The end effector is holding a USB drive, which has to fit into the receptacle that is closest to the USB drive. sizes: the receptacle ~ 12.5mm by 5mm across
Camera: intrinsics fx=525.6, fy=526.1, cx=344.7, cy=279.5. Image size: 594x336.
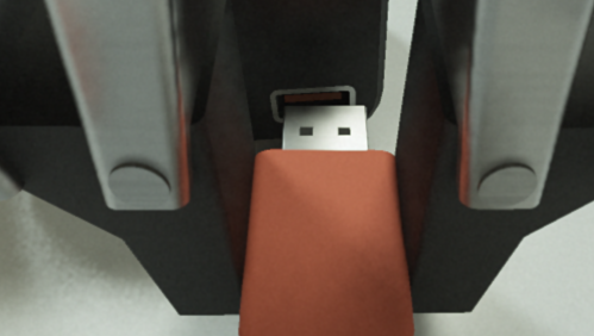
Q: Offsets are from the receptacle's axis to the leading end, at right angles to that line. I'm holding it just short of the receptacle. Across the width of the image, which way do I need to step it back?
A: To the left.

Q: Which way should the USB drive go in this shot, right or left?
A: It should go left.

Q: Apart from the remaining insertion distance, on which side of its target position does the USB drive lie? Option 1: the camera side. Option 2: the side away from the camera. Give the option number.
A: 1

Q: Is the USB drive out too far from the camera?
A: No

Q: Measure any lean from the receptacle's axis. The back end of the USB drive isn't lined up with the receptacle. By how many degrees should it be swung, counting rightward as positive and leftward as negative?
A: +3.3°

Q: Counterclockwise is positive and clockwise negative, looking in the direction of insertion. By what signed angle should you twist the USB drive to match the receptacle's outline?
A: +2.0°
